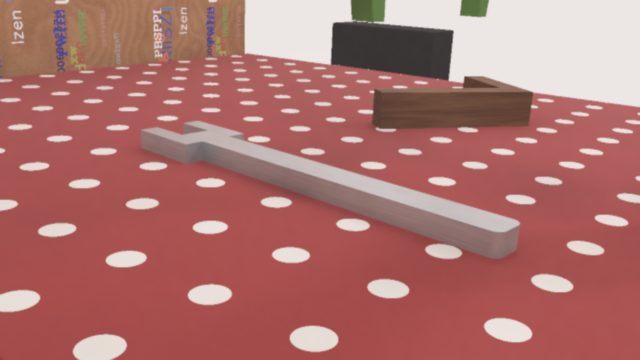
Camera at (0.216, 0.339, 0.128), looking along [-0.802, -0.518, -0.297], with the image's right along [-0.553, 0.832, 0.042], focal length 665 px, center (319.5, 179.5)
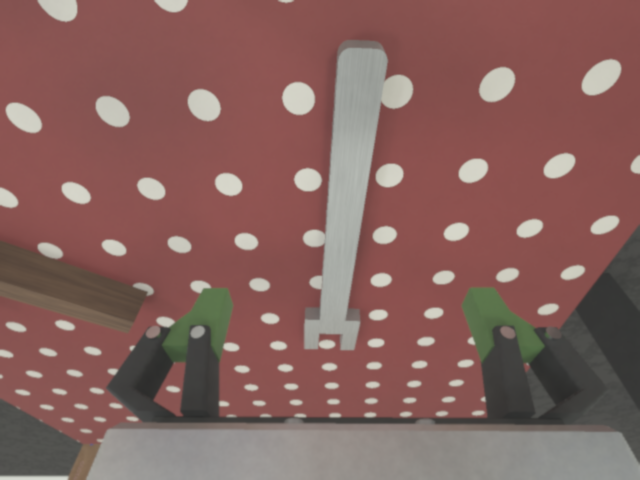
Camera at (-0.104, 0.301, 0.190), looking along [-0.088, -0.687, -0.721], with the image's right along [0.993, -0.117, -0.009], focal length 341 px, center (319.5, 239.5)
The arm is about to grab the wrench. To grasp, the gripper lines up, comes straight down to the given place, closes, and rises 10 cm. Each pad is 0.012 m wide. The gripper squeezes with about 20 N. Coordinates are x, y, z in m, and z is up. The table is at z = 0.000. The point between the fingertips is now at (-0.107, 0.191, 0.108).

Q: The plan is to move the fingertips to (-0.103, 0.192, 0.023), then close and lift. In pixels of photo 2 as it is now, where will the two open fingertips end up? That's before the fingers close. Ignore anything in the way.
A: (266, 175) and (427, 174)

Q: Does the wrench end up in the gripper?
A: No
